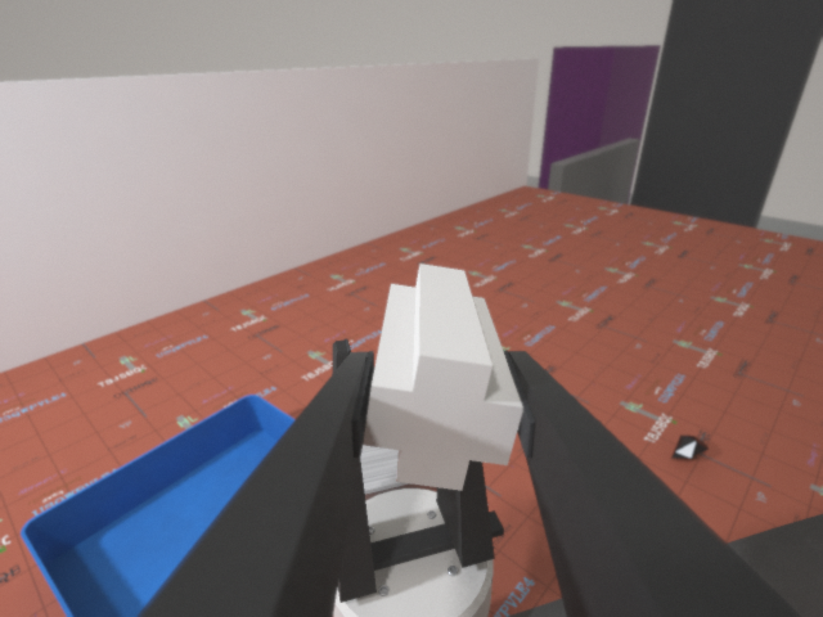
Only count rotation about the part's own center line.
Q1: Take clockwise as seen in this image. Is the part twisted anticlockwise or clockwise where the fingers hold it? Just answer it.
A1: Clockwise

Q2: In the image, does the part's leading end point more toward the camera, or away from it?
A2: Away

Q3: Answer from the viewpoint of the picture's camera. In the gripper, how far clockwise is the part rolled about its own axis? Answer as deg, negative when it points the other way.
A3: 9.7
